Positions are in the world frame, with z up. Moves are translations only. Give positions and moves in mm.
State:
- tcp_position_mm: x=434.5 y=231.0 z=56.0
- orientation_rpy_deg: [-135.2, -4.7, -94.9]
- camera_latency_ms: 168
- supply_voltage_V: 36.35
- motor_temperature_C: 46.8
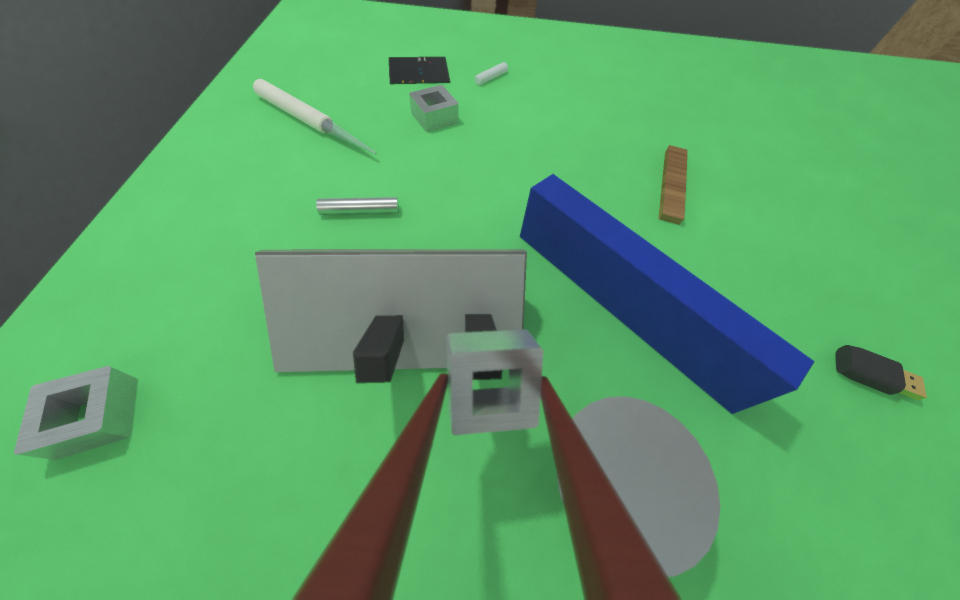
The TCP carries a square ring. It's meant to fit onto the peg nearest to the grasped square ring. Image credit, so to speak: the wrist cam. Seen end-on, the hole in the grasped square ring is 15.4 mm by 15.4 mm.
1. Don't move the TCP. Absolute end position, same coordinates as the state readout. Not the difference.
x=434.5 y=231.0 z=56.0
